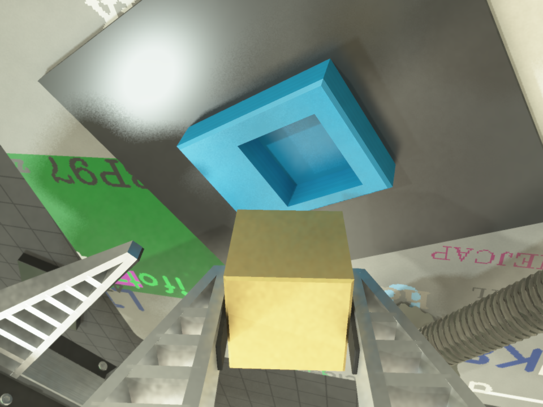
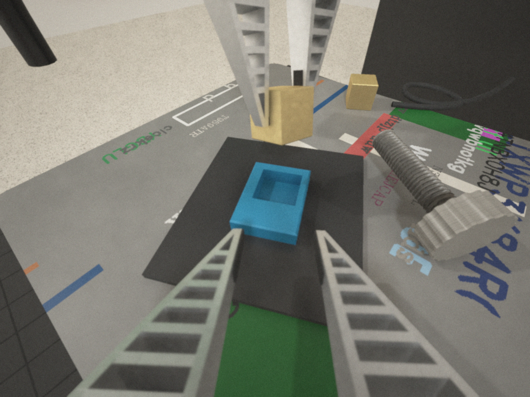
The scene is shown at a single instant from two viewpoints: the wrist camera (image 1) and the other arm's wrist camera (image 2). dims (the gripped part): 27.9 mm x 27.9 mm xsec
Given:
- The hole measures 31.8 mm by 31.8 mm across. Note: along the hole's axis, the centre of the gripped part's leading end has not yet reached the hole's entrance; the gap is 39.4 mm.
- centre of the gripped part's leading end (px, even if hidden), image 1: (288, 252)
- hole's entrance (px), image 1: (299, 165)
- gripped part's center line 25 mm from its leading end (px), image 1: (287, 313)
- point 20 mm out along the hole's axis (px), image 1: (285, 206)
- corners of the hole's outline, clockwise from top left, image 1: (237, 146), (314, 113), (363, 184), (287, 206)
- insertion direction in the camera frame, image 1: [0.26, -0.71, 0.66]
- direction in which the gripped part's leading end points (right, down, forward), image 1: [0.04, -0.49, 0.87]
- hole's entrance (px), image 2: (278, 186)
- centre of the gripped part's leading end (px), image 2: (282, 137)
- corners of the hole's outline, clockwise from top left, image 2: (263, 169), (302, 175), (295, 206), (251, 197)
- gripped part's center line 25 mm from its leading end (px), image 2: (280, 96)
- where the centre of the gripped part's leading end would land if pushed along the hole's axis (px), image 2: (280, 180)
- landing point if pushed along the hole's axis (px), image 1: (316, 160)

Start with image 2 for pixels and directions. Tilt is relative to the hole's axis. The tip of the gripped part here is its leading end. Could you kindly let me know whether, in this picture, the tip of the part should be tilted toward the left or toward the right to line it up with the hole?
The tip should be tilted toward the left.

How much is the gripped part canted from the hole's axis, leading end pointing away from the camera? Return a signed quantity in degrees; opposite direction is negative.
-21

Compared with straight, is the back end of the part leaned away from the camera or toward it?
Away from the camera

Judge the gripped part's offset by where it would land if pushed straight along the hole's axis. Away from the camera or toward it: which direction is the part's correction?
Toward the camera.

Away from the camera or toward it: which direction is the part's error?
Away from the camera.

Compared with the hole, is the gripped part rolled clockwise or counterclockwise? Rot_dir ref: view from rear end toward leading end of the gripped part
clockwise

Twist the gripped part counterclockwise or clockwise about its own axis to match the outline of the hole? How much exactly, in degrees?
counterclockwise, 33°

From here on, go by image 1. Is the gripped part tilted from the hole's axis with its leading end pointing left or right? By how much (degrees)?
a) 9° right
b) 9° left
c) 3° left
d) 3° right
b

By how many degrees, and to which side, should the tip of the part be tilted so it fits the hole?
9° to the right
